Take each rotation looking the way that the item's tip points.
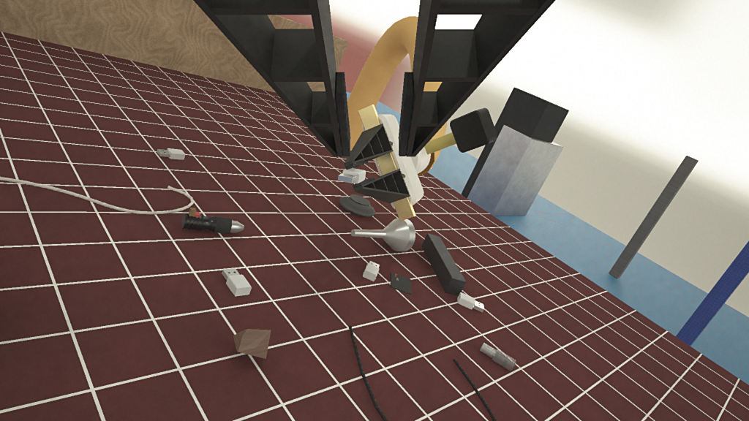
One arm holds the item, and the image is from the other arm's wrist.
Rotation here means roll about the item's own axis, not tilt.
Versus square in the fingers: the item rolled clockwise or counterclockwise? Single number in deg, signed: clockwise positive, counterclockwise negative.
-30

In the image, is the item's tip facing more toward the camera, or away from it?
Toward
